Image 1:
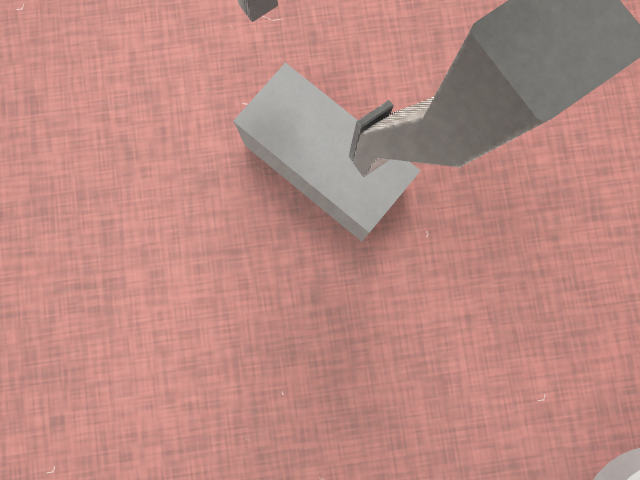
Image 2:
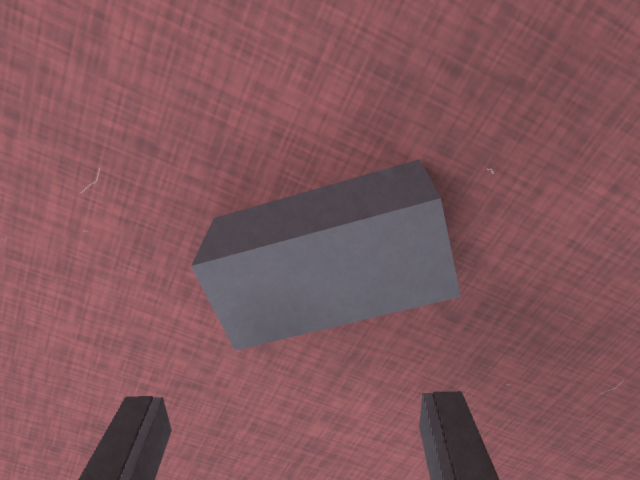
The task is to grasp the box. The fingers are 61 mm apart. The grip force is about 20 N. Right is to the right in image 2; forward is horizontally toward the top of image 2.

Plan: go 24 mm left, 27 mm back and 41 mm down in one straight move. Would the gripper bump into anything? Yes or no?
No
